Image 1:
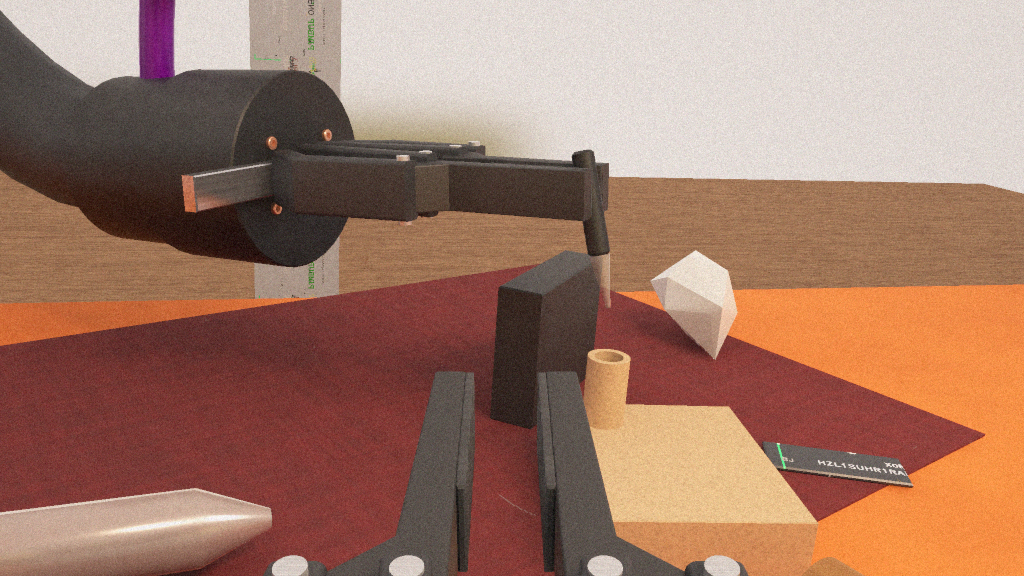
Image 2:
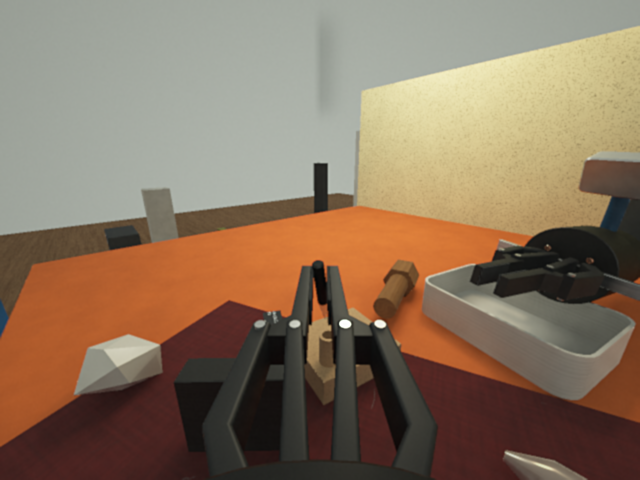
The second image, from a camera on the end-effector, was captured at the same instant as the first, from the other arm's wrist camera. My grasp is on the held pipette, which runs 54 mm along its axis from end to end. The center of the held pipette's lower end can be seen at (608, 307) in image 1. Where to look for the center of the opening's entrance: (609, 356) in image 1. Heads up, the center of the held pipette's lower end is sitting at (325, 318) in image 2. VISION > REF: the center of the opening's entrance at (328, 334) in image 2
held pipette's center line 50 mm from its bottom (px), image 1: (584, 163)
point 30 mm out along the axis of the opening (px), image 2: (328, 300)
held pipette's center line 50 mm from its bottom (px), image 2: (318, 268)
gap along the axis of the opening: 16.5 mm
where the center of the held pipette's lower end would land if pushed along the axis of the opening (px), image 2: (325, 337)
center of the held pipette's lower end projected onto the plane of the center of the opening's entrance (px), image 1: (603, 352)
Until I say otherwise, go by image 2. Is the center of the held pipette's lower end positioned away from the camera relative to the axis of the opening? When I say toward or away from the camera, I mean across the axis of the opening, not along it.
no
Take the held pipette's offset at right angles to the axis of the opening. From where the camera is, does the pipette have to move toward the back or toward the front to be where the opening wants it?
back
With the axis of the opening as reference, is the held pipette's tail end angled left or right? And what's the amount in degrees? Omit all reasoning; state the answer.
left, 5 deg
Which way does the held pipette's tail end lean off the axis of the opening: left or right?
left
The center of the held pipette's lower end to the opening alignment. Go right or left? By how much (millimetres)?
right, 2.5 mm
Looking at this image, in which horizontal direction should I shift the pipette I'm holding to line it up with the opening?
To the right.
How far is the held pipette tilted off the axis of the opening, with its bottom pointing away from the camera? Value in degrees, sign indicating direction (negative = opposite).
18
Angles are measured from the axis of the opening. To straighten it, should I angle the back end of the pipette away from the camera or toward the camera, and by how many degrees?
Away from the camera, 18 degrees
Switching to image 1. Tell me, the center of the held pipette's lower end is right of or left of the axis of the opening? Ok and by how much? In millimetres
left, 2.0 mm
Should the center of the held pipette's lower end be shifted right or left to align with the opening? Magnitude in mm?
right, 2.0 mm
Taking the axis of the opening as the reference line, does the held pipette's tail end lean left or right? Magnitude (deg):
left, 15 deg
